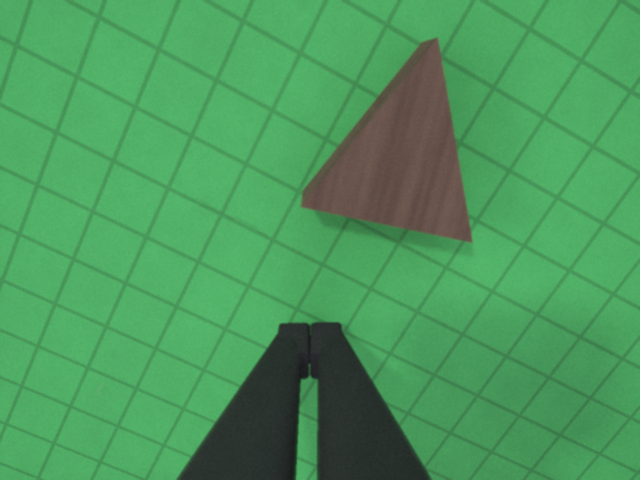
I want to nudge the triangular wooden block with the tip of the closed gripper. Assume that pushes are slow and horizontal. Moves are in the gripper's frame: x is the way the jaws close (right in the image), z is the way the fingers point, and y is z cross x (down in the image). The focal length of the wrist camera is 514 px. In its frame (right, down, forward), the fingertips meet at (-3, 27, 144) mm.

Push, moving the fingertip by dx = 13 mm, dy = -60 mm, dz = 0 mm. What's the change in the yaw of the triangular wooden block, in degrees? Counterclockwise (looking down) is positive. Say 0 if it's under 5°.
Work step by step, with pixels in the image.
The push goes from (310, 335) to (356, 116).
In the image, it goes mostly up.
The center of mass is at (397, 160).
The push's line passes left of the center of mass.
Pushing up, left of the center of mass, turns it clockwise.
Answer: -38

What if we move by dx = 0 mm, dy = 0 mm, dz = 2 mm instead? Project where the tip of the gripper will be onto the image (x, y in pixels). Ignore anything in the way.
(310, 331)
